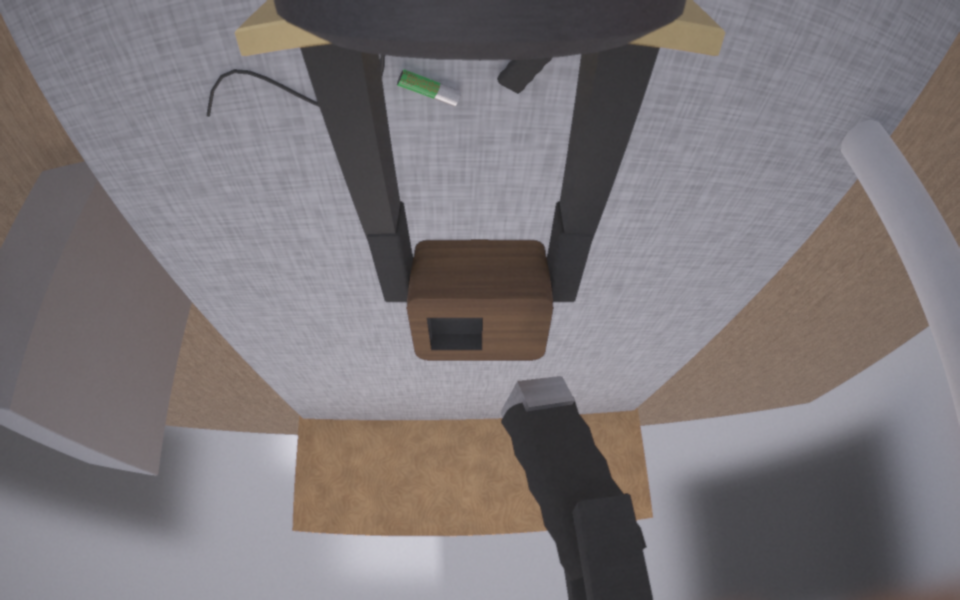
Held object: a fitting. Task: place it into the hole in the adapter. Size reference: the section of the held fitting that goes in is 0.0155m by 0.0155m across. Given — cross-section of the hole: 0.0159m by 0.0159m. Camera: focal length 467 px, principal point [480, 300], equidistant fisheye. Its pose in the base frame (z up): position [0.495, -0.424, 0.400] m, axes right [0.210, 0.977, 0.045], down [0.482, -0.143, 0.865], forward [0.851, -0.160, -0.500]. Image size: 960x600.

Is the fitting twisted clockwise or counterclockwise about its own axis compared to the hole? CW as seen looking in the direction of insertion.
Clockwise
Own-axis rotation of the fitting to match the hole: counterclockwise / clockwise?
Counterclockwise
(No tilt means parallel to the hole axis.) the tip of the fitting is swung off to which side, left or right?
left
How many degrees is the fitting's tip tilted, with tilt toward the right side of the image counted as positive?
-18°
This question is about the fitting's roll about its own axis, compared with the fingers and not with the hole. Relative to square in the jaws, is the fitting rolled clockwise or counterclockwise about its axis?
Clockwise
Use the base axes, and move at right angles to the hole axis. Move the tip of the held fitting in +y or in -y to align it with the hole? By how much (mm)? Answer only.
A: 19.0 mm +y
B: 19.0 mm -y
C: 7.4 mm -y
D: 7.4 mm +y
B
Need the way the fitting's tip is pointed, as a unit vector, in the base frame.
[0.16, -0.31, -0.94]
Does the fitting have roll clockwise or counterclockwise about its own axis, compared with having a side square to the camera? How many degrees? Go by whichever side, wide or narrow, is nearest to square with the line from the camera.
Clockwise, 35°
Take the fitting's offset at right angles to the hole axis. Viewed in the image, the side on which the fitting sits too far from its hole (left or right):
Right
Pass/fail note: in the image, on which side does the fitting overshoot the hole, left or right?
Right
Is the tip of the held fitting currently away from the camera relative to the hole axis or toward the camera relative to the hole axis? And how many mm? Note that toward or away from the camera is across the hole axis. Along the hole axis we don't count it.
Away, 13.9 mm
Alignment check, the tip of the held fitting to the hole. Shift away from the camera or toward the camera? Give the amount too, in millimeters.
Toward, 13.9 mm
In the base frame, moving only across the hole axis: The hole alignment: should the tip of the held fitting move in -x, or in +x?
-x
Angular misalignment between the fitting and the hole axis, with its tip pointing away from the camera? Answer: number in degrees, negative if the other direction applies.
1
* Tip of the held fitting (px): [530, 393]
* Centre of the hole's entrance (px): [455, 334]
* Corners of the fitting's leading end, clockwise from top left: [517, 380], [560, 375], [541, 404], [501, 409]
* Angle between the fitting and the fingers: 14°
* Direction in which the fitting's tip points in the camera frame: [-0.31, -0.69, 0.65]
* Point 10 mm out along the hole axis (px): [454, 362]
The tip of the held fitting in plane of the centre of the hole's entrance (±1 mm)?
No
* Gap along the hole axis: 12.3 mm
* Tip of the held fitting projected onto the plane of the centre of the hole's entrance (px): [528, 359]
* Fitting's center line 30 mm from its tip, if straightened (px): [536, 487]
